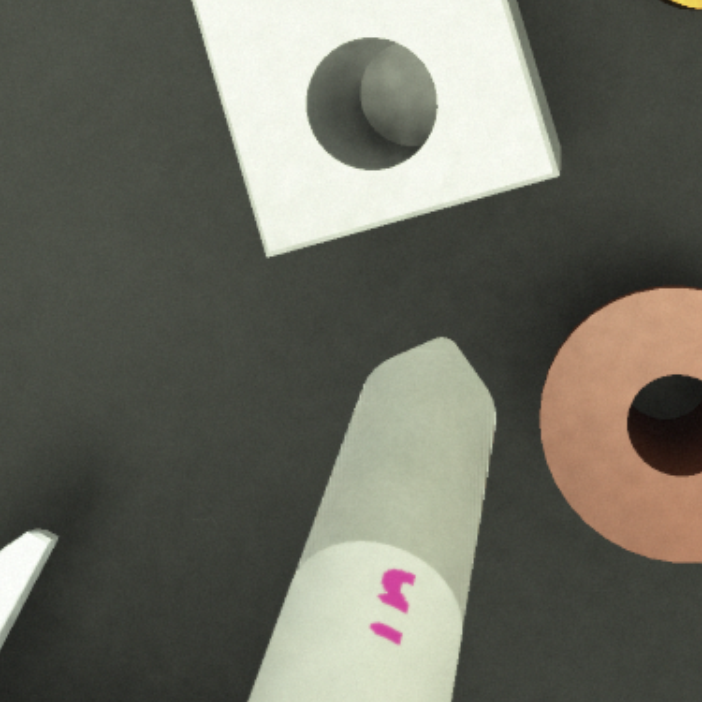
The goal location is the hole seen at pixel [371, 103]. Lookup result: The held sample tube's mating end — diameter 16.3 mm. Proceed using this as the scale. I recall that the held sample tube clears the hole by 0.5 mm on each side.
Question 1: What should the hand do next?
Tilt the held sample tube's rear end 2 deg right and 16 deg up in the image, pivoting on its tip. Move the held sample tube 9 mm left and 32 mm up in the image. Then guide it straight in.
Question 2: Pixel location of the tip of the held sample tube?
[443, 351]
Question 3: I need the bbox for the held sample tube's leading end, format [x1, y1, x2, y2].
[427, 337, 458, 365]
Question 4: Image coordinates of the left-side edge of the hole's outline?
[306, 103]
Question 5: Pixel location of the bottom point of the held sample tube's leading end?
[443, 365]
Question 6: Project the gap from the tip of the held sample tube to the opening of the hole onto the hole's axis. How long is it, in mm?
Can't tell exactly when looking along the axis: about 0 to 3 mm. A look from the side would help.
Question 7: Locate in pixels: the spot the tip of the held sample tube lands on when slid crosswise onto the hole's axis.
[370, 104]
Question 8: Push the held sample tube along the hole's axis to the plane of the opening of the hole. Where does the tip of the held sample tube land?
[443, 350]
